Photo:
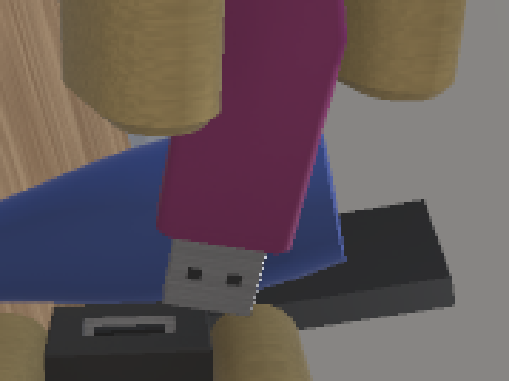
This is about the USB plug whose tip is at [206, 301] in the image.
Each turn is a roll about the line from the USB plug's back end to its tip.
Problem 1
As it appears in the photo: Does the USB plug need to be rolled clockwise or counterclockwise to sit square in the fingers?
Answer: Counterclockwise

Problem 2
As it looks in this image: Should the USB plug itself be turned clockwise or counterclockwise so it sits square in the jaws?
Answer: Counterclockwise

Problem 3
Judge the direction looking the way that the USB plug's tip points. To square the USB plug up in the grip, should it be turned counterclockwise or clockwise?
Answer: Counterclockwise
